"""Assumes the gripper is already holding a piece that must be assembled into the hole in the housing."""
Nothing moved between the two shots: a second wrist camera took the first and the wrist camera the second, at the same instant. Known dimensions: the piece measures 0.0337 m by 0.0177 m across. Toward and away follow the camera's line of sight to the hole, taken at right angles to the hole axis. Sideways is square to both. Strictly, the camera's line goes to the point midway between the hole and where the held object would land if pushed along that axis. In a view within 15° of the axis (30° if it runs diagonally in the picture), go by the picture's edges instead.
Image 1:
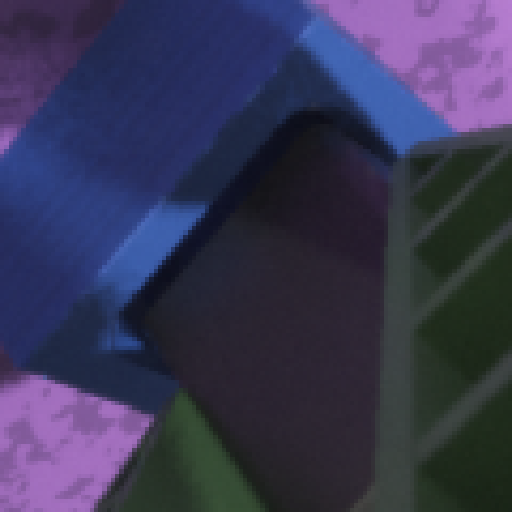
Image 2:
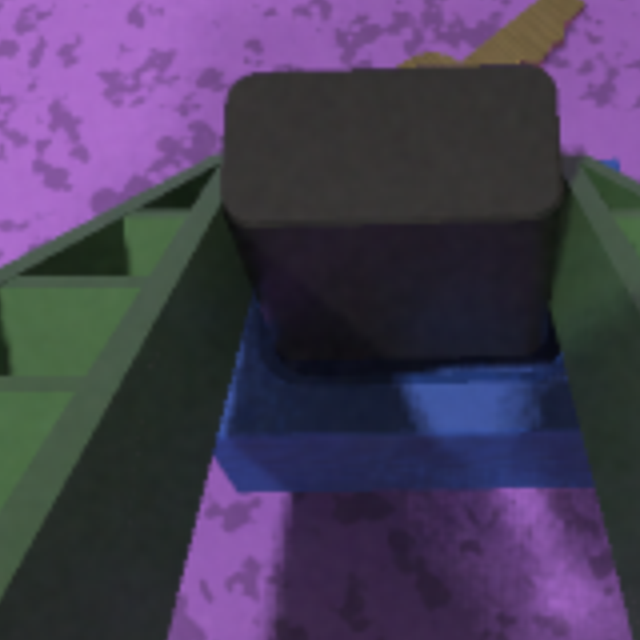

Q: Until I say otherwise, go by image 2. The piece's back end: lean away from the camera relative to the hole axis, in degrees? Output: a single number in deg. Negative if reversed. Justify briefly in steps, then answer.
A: If it were straight, the piece would be seen about 23° from end-on
It's seen about 23° from end-on
Its back end leans 23 - 23 = 0°
So: 0
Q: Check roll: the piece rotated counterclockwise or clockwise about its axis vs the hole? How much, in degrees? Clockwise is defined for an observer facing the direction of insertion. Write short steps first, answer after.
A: Across its leading end, its midline runs from (279,295) to (541,289)
Matched to the hole, that would run from (279,295) to (541,289)
So it's rolled about 0°
So: 0 degrees
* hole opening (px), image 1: (259,252)
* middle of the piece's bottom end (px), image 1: (265,246)
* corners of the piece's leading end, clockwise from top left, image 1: (315,117), (390,170), (220,362), (134,326)
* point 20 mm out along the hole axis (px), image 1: (347,357)
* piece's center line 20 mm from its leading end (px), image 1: (354,352)
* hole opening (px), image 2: (418,292)
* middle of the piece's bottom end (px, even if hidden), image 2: (409,292)
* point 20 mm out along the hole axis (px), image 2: (409,223)
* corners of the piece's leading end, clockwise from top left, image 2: (281,234), (538,228), (544,352), (276,358)
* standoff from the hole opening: 0.2 mm
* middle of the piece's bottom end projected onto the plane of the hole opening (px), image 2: (409,292)
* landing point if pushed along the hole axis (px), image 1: (264,245)
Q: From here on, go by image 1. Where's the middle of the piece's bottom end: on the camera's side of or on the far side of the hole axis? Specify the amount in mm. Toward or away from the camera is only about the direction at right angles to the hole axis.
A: camera's side, 0.3 mm
